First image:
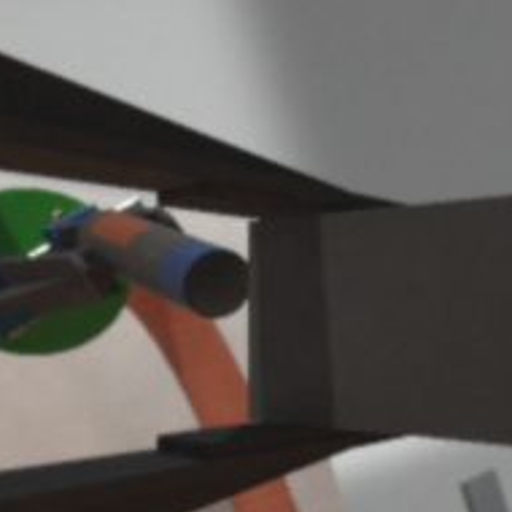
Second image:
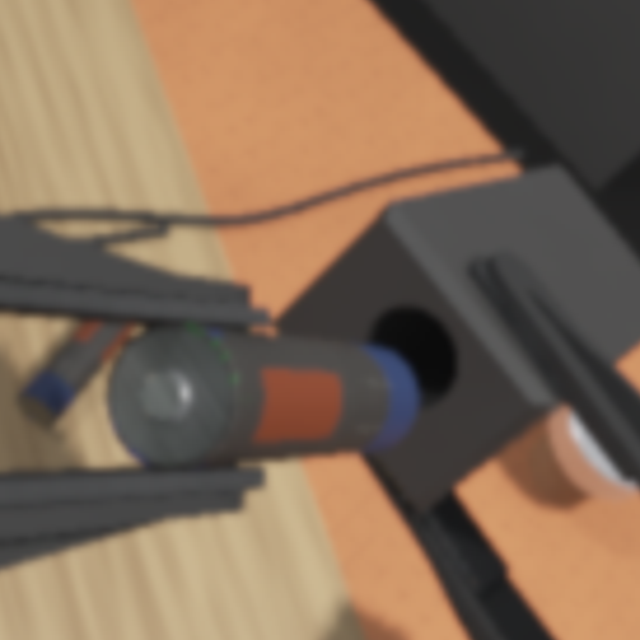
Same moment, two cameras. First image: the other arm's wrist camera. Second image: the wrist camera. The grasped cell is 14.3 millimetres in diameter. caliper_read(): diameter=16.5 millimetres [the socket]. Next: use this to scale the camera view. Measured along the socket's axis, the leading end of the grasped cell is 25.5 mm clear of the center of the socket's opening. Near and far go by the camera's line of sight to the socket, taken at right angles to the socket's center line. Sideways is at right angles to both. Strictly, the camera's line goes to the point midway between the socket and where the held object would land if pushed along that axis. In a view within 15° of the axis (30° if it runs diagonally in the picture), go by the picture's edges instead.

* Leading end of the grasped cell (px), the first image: (220, 284)
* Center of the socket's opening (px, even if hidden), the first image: (330, 309)
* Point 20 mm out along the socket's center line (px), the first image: (256, 309)
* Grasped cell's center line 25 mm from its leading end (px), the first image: (160, 259)
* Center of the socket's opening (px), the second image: (410, 358)
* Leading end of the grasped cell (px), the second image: (368, 399)
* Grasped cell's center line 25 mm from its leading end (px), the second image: (286, 398)
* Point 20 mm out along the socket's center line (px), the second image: (346, 388)
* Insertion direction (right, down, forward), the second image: [0.40, -0.21, 0.89]
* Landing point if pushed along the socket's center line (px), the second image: (447, 359)
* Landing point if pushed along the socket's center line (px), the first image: (313, 280)

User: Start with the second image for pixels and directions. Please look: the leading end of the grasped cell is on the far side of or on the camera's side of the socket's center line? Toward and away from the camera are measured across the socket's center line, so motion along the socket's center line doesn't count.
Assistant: Camera's side

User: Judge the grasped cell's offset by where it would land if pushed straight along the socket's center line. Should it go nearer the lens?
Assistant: No

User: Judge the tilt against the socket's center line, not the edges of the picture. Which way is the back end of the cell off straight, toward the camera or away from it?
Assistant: Toward the camera, by 12°.

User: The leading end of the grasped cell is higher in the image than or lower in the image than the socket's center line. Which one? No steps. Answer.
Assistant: Lower

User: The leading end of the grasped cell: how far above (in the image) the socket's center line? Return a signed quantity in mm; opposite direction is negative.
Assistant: -2.7

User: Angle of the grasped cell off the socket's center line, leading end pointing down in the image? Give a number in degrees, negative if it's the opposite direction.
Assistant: +10

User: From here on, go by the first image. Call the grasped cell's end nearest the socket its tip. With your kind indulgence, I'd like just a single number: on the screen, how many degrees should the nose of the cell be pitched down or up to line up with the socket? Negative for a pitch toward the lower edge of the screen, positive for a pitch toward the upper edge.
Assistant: +14°

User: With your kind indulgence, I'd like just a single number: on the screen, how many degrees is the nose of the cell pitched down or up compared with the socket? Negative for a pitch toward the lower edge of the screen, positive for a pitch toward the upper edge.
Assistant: -14°
